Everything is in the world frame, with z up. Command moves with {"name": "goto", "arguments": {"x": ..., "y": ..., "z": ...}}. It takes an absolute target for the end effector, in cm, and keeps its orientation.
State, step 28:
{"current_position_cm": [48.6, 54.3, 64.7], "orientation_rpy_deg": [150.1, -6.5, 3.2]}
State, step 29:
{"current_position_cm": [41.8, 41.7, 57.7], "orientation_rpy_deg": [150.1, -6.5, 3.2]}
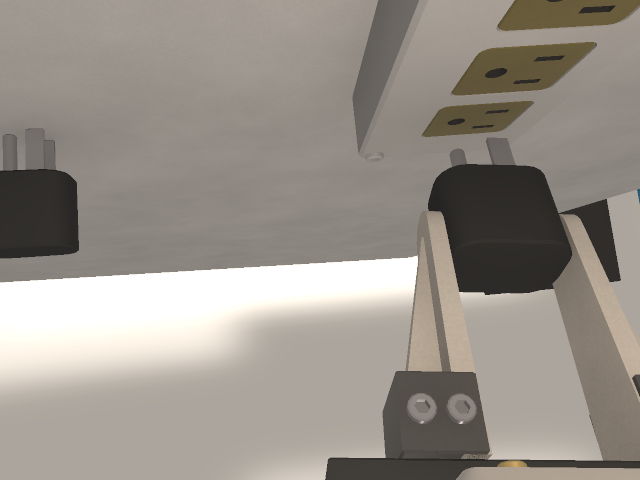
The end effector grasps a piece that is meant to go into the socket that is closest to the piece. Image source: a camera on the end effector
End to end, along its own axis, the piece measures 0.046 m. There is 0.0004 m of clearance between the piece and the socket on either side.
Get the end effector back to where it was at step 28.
{"name": "goto", "arguments": {"x": 48.6, "y": 54.3, "z": 64.7}}
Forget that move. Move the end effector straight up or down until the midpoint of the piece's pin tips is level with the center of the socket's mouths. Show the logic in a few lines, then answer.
Now at [41.8, 41.7, 57.7]
Move by [0.0, 0.0, -1.0]
x: 41.8 + 0.0 = 41.8
y: 41.7 + 0.0 = 41.7
z: 57.7 - 1.0 = 56.7
So: {"name": "goto", "arguments": {"x": 41.8, "y": 41.7, "z": 56.7}}
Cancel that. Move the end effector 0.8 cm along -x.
{"name": "goto", "arguments": {"x": 41.0, "y": 41.7, "z": 57.7}}
